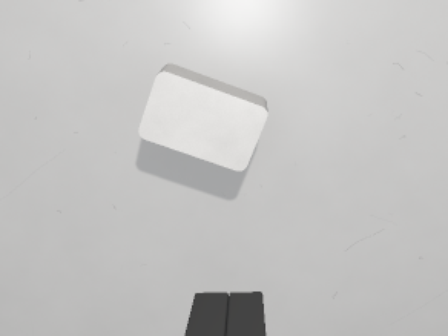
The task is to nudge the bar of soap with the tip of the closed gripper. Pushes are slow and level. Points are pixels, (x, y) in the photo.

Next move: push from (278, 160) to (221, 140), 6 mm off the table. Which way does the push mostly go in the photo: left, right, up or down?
left

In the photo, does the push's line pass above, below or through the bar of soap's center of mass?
Below it

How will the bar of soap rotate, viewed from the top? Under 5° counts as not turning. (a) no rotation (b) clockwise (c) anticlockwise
b
